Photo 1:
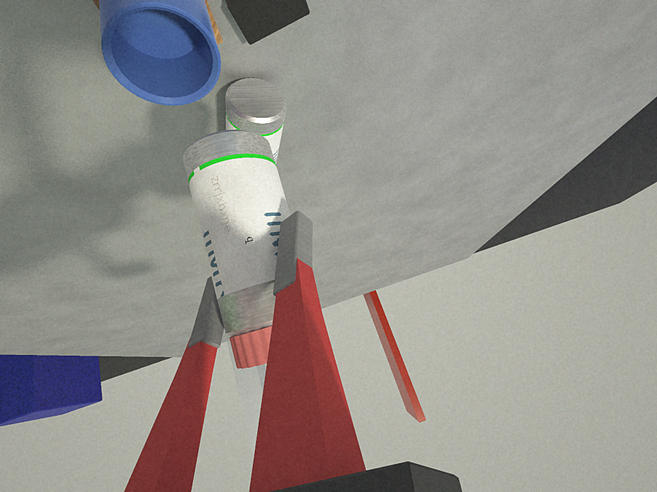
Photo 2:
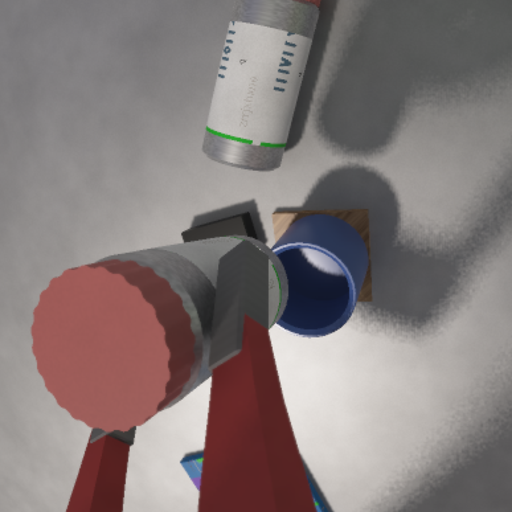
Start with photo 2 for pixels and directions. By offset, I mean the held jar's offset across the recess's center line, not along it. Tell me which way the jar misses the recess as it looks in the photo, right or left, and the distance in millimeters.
Left, 15 millimeters
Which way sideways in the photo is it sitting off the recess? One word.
left
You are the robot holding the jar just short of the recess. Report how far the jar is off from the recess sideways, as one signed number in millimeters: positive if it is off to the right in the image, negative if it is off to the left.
-15 mm
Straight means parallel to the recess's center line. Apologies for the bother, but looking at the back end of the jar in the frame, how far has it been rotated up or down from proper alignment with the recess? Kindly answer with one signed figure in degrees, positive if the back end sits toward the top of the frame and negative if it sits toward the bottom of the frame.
+16°
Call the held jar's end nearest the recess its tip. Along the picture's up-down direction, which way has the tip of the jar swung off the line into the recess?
Downward
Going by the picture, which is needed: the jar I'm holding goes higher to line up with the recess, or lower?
lower
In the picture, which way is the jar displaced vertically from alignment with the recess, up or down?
Up
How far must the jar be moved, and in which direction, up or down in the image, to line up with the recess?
19 mm down
